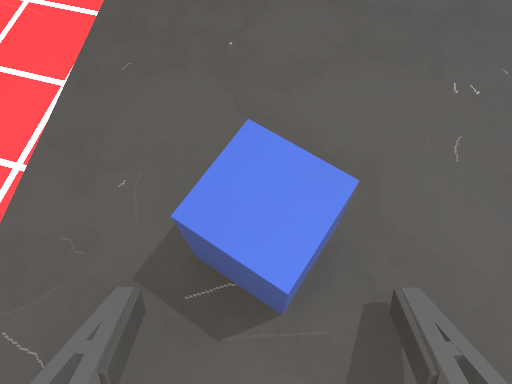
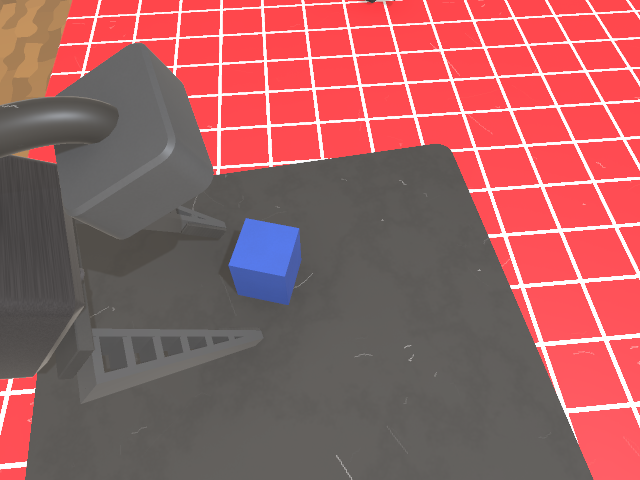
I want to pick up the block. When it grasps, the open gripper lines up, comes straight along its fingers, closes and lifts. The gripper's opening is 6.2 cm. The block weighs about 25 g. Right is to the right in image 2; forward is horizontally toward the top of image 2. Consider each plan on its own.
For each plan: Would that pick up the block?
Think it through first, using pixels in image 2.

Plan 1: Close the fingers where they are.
Open fingertips: [223, 234] and [255, 330]
Their height above the table: 0.8 cm
Way in: clear.
The fingers overlap it by 0.7 cm from their tips.
They meet a corner or a slope.
That's too steep for friction to hold.
Answer: No.

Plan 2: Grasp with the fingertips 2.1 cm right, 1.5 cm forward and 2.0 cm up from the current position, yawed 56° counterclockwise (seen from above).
Open fingertips: [219, 225] and [334, 247]
Their height above the table: 2.8 cm
Way in: clear.
The fingers overlap it by 1.3 cm from their tips.
Width at the pads: 2.8 cm
Once gripped, the pads press on it head-on.
Weight: about 25 g
Center of mass: [267, 262]
The pads can hold that.
Answer: Yes.

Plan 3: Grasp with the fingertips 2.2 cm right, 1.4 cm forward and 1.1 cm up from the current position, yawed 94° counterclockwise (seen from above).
Open fingertips: [223, 269] and [330, 227]
Their height above the table: 1.9 cm
Way in: clear.
The fingers overlap it by 2.7 cm from their tips.
Width at the pads: 4.0 cm
Once gripped, the pads press on it head-on.
Weight: about 25 g
Center of mass: [267, 262]
The pads can hold that.
Answer: Yes.

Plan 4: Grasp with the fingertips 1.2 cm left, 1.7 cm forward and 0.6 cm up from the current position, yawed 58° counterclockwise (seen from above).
Open fingertips: [163, 238] and [272, 256]
Their height above the table: 1.3 cm
Way in: a finger hits the block at [272, 274].
Answer: No.

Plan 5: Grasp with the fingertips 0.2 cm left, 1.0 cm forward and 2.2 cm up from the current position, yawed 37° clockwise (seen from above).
Open fingertips: [207, 295] and [251, 195]
Their height above the table: 3.0 cm
Way in: clear.
Between the pads: nothing. They close 0.1 cm short of it.
Answer: No.
